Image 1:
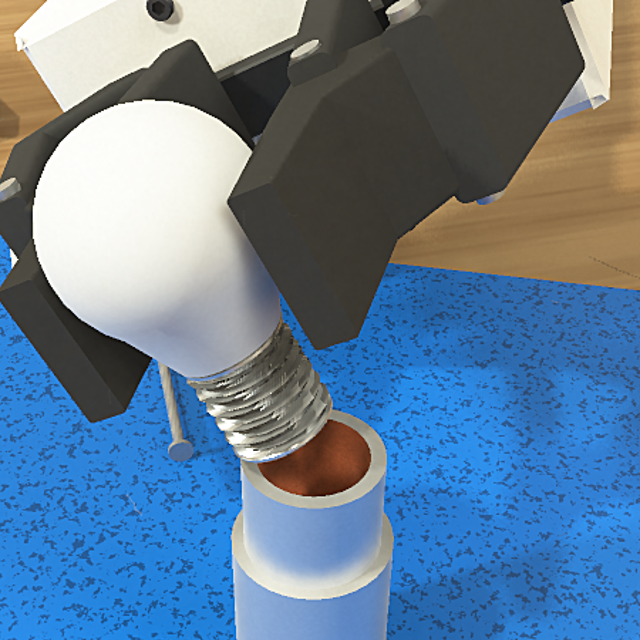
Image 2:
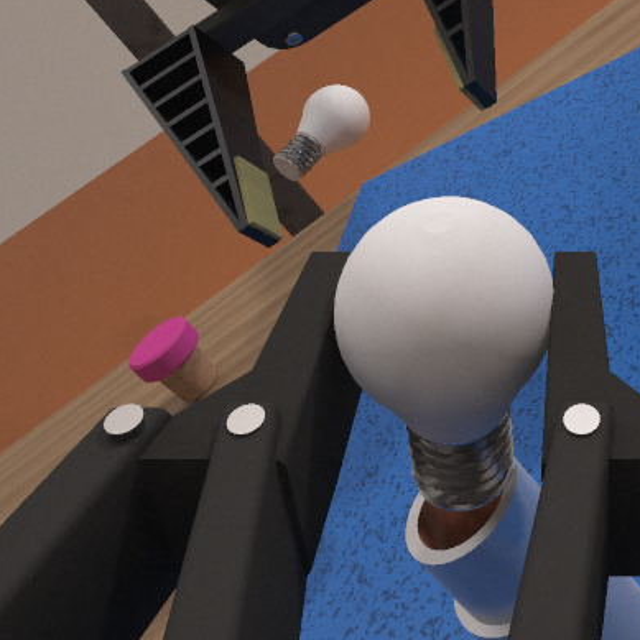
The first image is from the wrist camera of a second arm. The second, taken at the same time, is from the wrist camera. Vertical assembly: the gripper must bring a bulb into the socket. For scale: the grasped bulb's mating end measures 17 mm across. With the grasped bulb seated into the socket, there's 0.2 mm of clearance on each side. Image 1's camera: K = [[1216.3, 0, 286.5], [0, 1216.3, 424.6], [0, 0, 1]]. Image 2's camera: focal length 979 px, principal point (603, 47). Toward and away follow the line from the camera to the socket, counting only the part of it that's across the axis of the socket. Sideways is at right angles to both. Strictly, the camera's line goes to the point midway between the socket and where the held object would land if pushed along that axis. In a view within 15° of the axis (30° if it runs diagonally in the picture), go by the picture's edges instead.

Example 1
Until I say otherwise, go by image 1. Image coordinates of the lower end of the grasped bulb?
(285, 427)
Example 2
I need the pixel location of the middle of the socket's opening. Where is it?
(313, 455)
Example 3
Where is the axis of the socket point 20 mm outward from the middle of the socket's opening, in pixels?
(315, 352)
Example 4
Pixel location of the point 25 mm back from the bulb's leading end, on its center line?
(200, 294)
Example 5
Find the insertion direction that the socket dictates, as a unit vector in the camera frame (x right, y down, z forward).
[0.00, 0.74, 0.67]
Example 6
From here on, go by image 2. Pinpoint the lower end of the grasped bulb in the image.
(464, 469)
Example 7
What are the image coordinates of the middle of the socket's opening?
(460, 500)
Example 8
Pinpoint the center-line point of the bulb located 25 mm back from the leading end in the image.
(452, 363)
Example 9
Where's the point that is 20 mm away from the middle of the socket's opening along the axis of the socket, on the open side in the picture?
(393, 427)
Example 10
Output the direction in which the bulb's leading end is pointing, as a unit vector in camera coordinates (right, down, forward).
[0.00, 0.87, 0.49]
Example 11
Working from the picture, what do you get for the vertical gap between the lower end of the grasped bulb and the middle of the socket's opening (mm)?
5.7
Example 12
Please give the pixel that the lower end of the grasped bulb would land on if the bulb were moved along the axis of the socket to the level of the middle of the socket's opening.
(482, 489)
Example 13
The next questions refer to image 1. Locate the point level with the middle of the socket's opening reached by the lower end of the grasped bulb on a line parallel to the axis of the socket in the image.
(285, 454)
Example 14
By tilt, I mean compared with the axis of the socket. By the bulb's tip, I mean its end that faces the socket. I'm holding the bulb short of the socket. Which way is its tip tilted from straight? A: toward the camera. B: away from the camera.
A
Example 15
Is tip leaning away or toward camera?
toward
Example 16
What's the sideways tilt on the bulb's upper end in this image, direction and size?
Left, 28°
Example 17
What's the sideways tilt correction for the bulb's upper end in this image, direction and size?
Right, 28°
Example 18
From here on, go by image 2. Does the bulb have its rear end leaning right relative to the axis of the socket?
Yes
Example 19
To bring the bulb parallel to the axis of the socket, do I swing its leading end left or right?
Right
